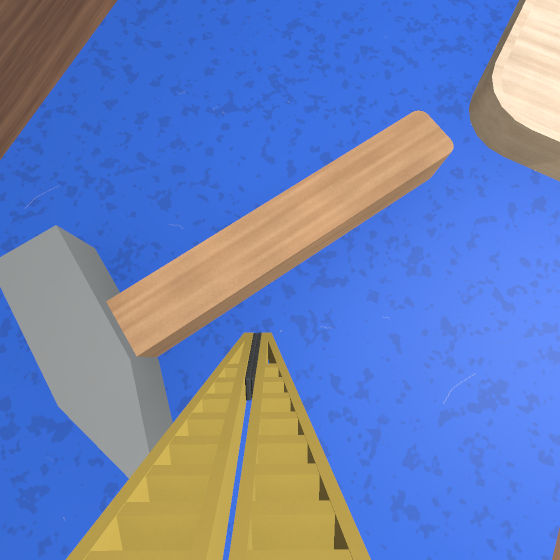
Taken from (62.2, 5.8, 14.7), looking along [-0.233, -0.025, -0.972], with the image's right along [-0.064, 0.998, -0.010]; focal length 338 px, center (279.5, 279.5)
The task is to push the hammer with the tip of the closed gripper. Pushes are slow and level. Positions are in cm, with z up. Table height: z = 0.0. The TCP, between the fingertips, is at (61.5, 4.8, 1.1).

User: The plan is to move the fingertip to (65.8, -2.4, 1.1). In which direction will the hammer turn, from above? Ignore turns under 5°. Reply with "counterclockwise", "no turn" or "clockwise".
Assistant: clockwise

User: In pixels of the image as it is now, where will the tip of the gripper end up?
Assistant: (55, 446)

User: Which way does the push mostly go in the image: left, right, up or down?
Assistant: left

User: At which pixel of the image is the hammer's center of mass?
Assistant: (112, 331)

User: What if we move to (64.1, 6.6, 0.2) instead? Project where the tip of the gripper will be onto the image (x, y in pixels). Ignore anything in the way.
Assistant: (301, 410)
